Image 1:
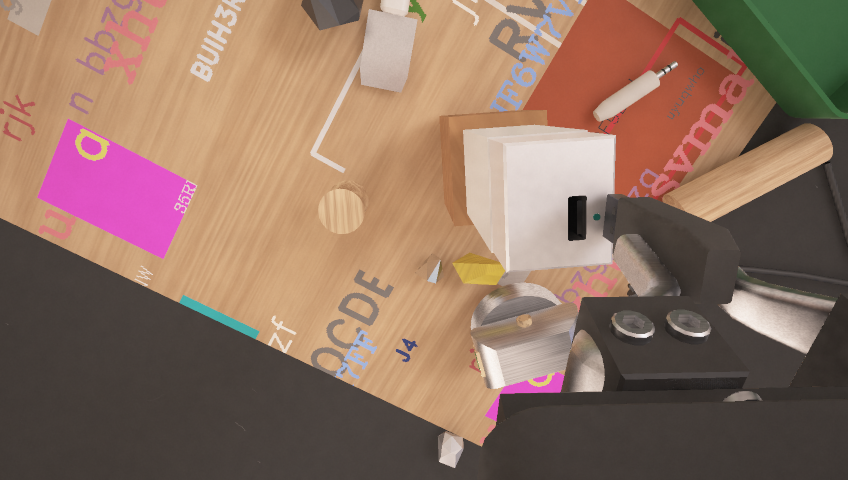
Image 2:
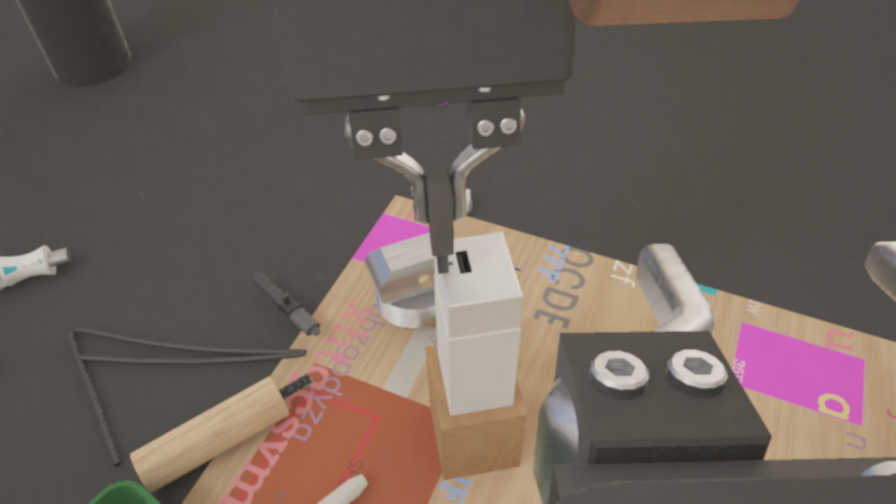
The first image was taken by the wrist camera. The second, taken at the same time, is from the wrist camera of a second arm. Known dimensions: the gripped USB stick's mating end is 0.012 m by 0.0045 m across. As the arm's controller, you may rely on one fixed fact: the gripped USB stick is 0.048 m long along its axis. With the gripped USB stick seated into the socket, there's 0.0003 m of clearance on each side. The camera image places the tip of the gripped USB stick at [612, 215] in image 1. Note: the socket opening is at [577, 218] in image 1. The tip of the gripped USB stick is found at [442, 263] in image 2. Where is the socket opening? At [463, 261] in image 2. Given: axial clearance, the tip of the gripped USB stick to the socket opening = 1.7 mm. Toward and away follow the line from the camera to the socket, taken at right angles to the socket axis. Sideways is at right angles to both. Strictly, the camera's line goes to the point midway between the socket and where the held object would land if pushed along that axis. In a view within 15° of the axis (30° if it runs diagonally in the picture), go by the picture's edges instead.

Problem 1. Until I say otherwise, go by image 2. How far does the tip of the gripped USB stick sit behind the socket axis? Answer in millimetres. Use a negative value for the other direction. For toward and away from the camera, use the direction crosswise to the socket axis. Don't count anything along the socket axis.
-2.0

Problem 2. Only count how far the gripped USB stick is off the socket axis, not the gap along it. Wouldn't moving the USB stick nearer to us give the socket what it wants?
No

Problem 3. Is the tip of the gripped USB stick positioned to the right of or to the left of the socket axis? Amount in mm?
left, 9.0 mm

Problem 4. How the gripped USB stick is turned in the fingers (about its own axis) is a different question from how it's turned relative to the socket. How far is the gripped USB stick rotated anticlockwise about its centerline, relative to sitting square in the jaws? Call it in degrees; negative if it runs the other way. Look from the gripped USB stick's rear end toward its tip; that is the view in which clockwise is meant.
0

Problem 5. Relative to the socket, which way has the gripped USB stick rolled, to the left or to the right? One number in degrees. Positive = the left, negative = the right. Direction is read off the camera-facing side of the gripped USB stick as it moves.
4

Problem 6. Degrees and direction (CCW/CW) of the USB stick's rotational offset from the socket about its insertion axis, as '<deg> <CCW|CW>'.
4 CW

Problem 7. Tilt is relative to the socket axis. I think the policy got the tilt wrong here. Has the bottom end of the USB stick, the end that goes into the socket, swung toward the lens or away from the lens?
toward

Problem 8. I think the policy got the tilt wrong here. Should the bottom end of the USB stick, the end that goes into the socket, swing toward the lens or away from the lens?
away

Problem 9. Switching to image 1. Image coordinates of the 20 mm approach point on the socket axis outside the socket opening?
[605, 235]

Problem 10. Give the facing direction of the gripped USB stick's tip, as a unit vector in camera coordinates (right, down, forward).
[-0.03, -0.28, 0.96]

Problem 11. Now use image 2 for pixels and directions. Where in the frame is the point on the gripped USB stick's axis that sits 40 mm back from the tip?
[439, 191]

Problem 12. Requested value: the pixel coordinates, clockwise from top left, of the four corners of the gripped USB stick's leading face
[435, 253], [446, 252], [449, 273], [438, 274]

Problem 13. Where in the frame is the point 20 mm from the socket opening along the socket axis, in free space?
[463, 229]

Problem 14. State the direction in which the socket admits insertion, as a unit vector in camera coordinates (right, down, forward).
[0.02, 0.66, 0.75]

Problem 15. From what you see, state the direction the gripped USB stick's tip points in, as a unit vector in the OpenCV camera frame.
[0.02, 0.69, 0.73]

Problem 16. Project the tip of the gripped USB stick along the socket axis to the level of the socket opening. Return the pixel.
[442, 265]

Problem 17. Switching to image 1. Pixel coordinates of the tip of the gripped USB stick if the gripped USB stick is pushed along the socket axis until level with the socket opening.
[610, 214]

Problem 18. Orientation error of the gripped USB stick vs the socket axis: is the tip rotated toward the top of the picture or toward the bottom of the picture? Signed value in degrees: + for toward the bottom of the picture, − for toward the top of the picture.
-2

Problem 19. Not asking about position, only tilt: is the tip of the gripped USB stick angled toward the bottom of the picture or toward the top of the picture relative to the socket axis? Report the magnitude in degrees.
up, 2 deg
